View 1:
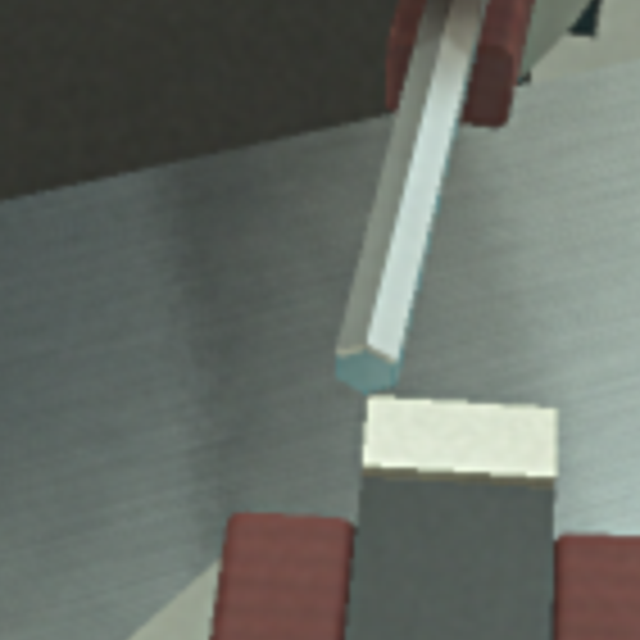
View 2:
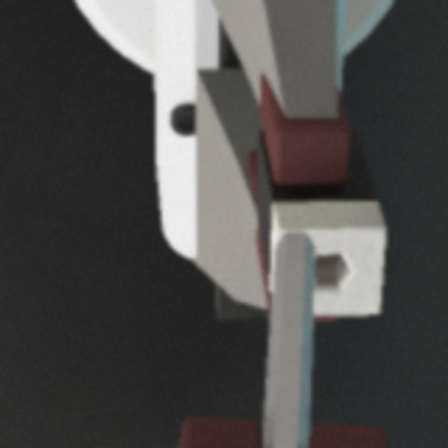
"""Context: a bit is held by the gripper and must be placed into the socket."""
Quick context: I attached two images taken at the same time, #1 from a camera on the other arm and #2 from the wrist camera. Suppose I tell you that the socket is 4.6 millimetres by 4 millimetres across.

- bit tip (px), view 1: (365, 372)
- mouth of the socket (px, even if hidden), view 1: (458, 479)
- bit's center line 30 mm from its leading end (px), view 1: (448, 34)
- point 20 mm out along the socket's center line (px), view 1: (471, 269)
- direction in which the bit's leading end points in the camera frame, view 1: [-0.14, 0.77, -0.63]
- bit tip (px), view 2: (295, 244)
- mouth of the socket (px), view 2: (330, 272)
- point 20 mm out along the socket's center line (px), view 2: (355, 378)
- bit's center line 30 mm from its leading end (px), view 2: (285, 443)
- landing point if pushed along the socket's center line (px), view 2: (291, 225)
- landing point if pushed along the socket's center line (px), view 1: (360, 414)
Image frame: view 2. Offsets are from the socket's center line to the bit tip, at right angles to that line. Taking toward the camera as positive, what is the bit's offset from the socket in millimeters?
6 mm
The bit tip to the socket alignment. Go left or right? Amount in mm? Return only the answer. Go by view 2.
right, 3 mm
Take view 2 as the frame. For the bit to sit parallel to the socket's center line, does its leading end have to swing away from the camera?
yes
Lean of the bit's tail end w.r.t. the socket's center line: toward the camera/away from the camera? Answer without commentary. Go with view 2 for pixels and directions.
away
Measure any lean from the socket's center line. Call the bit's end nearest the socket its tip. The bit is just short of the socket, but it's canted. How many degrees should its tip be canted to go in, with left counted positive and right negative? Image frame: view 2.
+8.8°
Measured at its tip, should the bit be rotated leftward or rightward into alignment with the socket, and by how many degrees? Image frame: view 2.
Leftward, 8.8°
